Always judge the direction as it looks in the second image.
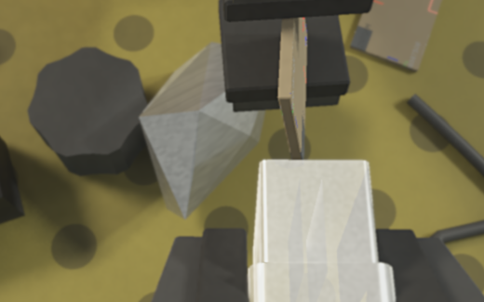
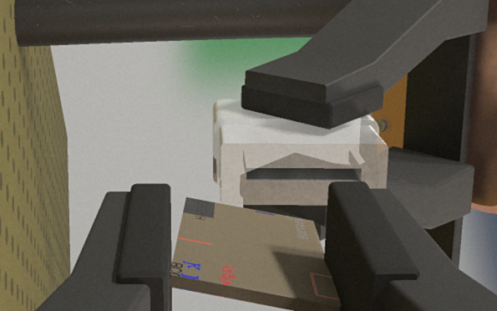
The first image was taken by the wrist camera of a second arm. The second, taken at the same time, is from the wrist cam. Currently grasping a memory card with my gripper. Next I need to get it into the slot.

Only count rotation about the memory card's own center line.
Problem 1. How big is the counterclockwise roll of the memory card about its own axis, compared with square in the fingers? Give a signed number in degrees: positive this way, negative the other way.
-10
